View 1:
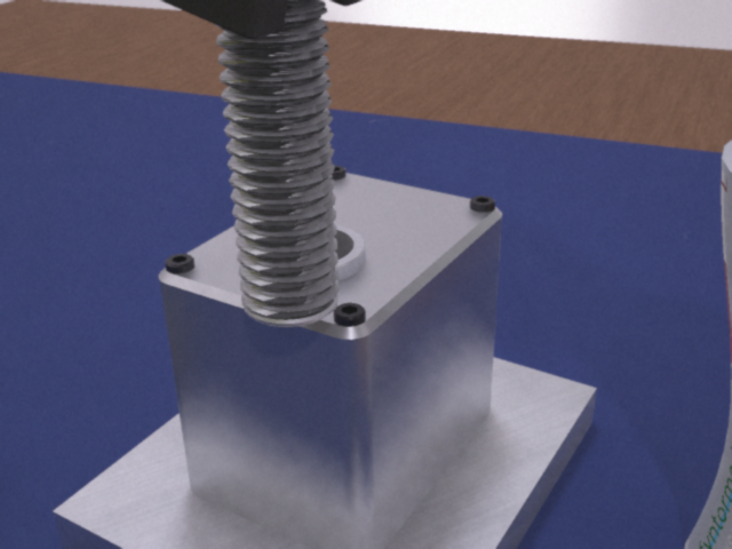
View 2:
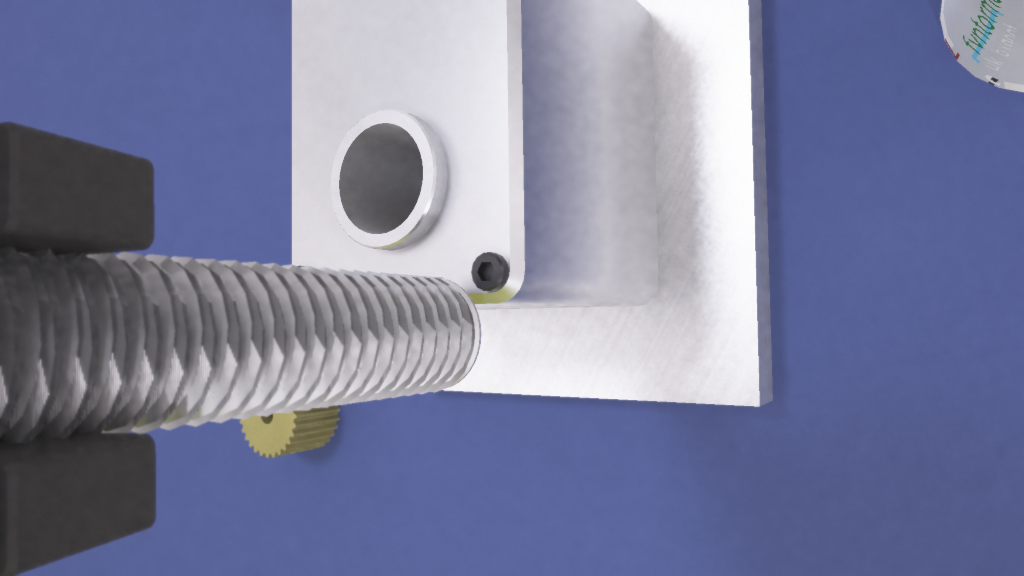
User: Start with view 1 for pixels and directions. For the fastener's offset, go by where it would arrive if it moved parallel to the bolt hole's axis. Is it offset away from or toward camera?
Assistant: Toward
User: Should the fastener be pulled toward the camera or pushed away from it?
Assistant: pushed
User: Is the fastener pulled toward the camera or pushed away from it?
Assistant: pulled
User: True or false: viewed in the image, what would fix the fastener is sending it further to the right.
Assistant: True
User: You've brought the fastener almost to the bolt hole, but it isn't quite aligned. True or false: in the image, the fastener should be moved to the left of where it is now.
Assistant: False
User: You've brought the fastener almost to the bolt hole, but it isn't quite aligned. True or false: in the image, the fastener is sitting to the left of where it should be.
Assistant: True
